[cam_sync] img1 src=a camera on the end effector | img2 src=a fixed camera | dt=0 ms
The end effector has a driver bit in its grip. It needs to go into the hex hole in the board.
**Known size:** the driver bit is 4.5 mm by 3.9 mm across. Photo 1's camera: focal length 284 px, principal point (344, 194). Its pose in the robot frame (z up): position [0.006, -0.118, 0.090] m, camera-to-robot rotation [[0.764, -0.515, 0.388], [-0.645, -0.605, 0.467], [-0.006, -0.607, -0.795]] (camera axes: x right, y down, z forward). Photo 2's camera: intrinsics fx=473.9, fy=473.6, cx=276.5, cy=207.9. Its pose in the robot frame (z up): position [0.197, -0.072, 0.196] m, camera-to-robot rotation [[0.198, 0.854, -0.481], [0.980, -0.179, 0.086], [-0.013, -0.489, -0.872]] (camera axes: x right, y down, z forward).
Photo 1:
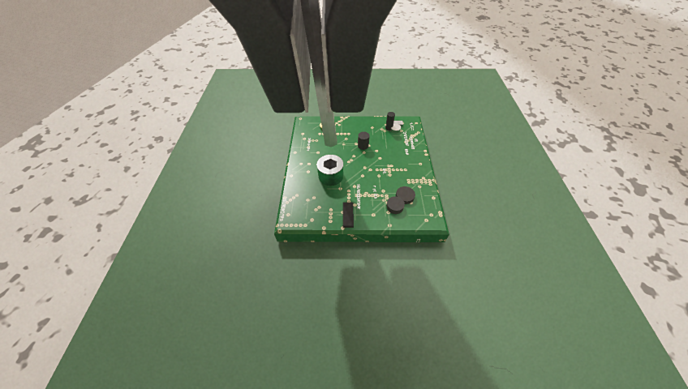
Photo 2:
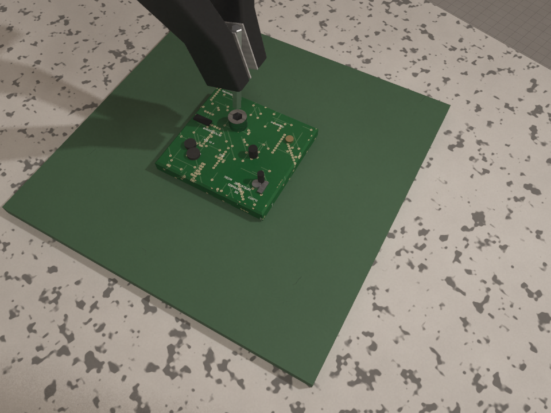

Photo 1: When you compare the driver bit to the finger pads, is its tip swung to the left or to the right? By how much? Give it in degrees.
4° right
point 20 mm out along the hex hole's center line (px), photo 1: (327, 116)
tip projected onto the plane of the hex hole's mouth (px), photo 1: (332, 161)

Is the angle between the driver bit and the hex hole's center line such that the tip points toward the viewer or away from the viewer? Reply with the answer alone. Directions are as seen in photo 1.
toward

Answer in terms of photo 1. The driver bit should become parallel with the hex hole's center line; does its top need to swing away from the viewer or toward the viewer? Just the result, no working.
toward
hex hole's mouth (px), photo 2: (237, 116)
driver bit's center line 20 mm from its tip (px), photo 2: (236, 73)
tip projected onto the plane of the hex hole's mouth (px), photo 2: (238, 118)
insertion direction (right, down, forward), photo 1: [0.01, 0.61, 0.79]
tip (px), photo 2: (236, 106)

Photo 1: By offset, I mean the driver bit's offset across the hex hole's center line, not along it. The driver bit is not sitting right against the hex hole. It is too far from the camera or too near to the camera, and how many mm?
Too far from the camera, by 1.0 mm.
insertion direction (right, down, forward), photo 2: [0.01, 0.49, 0.87]
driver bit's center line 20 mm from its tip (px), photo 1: (322, 85)
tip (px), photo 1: (331, 143)
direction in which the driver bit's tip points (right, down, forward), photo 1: [0.08, 0.65, 0.76]

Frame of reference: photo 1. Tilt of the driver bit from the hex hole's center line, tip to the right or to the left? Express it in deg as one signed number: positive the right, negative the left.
4

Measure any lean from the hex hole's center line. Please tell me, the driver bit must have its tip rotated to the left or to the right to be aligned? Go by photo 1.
To the left.
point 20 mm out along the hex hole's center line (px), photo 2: (233, 86)
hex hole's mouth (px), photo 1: (330, 164)
